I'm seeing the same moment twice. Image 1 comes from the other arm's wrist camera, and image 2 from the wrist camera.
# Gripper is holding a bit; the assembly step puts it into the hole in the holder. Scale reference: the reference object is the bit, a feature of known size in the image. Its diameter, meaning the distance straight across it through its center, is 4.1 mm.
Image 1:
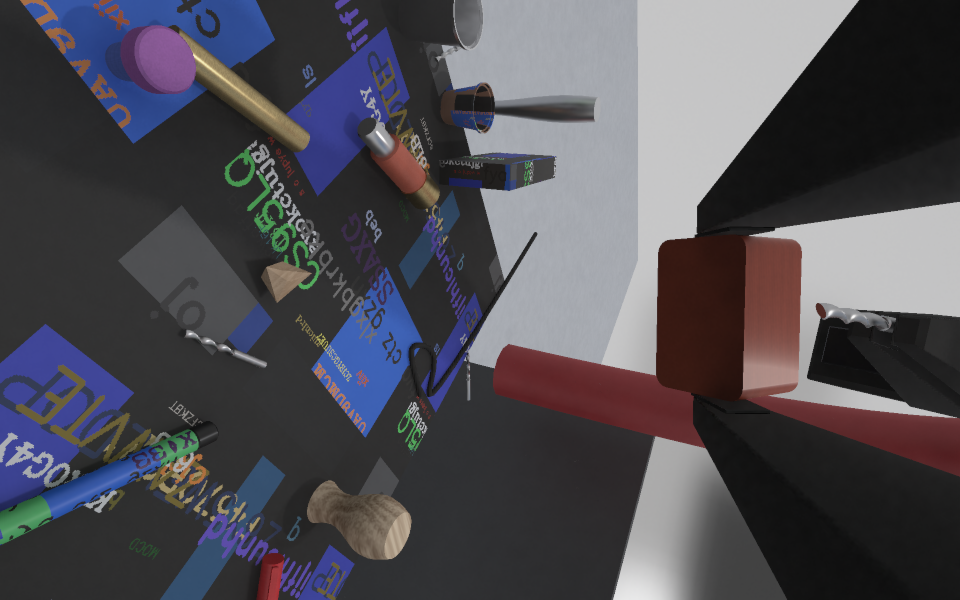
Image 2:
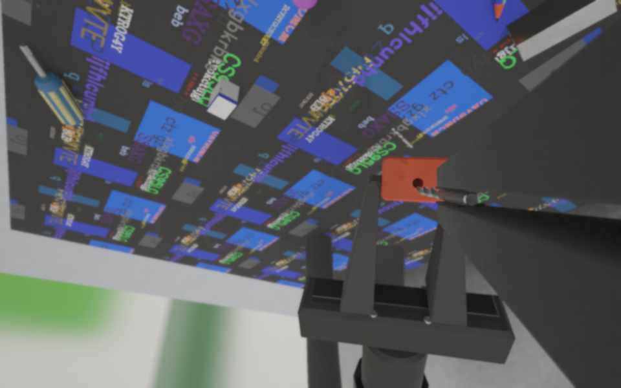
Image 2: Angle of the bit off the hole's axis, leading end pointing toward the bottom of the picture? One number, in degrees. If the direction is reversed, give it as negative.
-1
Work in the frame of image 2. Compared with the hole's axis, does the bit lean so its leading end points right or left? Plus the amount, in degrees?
left, 8 degrees
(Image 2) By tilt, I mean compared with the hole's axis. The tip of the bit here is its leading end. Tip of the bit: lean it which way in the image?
Right
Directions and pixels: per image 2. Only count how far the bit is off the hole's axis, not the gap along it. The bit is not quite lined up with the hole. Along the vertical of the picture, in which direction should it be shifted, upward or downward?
Upward
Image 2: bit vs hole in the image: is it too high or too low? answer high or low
low
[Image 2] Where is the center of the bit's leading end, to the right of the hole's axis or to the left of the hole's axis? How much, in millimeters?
left, 1.0 mm
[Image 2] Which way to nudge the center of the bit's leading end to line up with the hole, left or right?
right
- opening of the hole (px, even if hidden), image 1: (761, 315)
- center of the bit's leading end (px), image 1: (820, 310)
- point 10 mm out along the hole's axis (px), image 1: (787, 314)
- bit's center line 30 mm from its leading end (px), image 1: (883, 323)
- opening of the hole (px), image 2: (417, 183)
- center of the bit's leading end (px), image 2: (420, 189)
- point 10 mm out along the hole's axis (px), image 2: (420, 183)
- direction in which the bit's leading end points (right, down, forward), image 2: [0.06, -0.06, 1.00]
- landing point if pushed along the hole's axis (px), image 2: (415, 188)
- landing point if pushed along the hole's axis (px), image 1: (772, 312)
